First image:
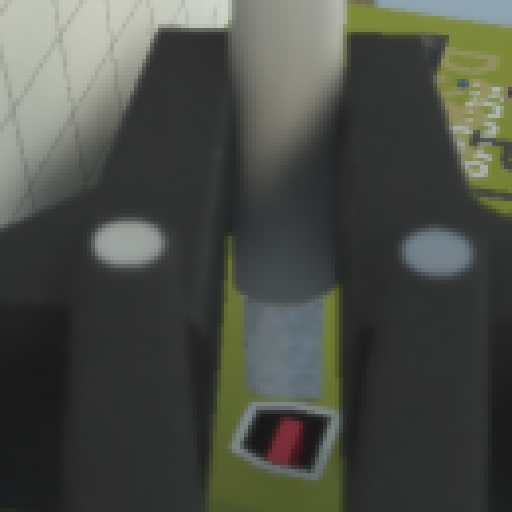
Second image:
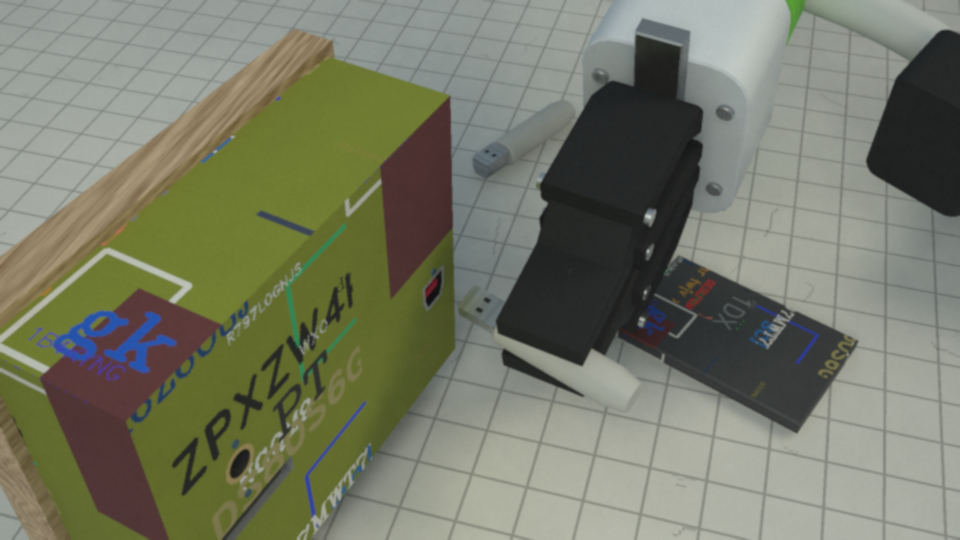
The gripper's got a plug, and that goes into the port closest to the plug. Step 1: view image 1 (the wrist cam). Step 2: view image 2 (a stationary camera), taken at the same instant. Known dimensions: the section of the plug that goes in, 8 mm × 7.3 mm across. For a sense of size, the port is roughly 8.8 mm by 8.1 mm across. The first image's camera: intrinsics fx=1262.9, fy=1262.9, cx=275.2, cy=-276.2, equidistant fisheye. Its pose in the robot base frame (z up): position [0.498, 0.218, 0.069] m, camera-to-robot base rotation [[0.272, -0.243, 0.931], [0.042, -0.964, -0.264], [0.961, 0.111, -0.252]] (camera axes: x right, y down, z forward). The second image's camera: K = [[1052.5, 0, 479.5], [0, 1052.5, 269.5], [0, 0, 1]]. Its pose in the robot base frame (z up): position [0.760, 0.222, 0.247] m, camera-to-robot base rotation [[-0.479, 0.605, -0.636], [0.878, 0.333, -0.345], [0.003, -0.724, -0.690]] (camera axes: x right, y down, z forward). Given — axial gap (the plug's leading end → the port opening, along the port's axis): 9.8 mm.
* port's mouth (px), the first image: [285, 436]
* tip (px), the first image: [283, 376]
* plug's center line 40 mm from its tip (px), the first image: [287, 13]
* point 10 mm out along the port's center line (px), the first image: [289, 371]
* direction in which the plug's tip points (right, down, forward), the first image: [-0.01, 0.99, 0.13]
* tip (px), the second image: [466, 302]
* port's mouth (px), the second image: [433, 289]
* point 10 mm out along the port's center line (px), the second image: [466, 302]
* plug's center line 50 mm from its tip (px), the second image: [629, 395]
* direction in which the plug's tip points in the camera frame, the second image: [-0.81, -0.45, 0.37]
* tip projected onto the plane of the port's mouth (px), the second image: [435, 289]
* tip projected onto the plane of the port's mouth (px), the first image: [278, 439]

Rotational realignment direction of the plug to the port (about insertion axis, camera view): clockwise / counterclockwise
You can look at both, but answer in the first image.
clockwise

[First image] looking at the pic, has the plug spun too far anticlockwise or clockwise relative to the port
anticlockwise

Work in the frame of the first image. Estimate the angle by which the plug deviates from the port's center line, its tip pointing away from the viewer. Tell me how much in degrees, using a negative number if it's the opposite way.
-8

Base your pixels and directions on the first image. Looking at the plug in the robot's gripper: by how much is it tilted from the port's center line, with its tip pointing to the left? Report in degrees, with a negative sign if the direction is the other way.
-2

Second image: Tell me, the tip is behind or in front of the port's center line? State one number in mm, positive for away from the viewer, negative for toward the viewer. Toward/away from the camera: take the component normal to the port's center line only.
1

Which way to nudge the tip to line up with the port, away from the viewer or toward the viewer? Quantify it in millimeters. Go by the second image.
toward, 1 mm
